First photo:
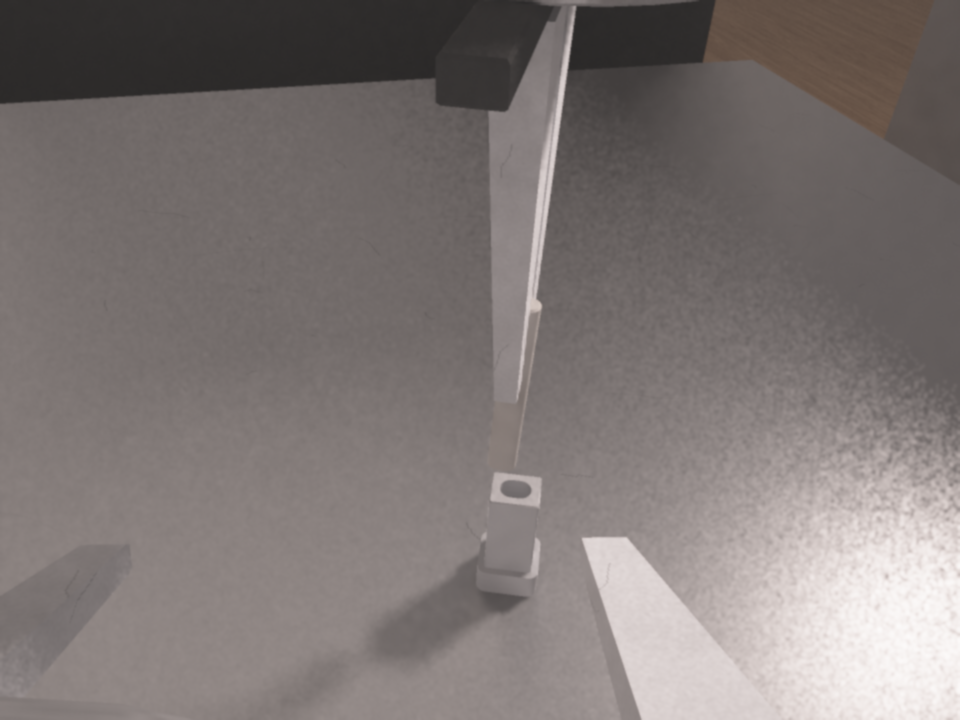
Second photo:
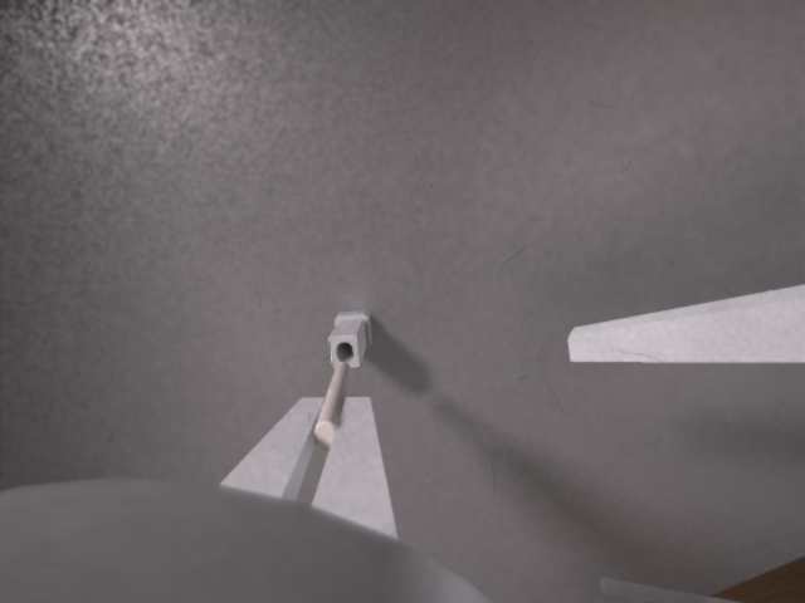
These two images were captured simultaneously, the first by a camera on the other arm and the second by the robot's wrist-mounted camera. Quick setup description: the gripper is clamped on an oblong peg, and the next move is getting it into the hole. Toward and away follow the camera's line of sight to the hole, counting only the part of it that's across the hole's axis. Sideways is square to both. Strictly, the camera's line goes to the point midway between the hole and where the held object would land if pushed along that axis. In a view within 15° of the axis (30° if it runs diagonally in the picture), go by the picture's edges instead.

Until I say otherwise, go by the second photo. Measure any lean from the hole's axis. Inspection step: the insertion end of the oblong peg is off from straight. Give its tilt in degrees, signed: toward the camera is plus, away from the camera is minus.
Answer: -4°

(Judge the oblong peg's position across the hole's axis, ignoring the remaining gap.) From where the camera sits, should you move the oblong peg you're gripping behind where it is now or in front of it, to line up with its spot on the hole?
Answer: In front

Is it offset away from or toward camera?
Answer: Away

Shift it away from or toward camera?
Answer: Toward

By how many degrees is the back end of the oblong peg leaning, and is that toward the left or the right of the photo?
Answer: 2°, toward the right.

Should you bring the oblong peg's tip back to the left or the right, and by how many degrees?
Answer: The right, 2°

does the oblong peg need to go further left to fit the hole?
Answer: yes

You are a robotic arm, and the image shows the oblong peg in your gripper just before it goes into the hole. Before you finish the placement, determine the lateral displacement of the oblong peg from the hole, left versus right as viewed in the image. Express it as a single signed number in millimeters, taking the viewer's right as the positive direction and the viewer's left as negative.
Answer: +2 mm

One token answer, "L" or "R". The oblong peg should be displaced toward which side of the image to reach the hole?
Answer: L
